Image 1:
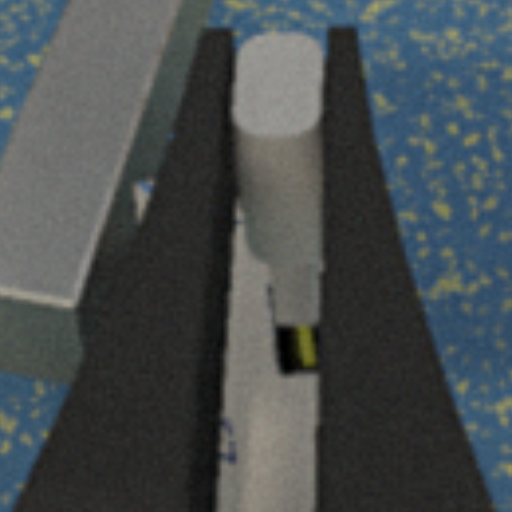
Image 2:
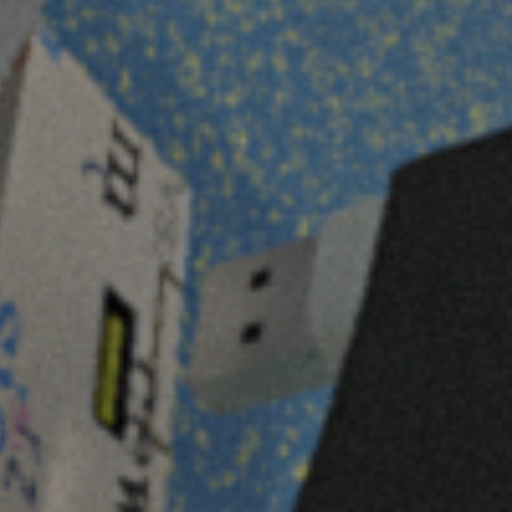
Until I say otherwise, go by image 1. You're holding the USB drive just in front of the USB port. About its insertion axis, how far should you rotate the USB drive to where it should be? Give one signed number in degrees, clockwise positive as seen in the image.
-9°

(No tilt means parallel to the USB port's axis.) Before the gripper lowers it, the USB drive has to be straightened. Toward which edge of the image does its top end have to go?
Right

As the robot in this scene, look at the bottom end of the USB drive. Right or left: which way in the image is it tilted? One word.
right

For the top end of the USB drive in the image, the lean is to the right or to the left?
left
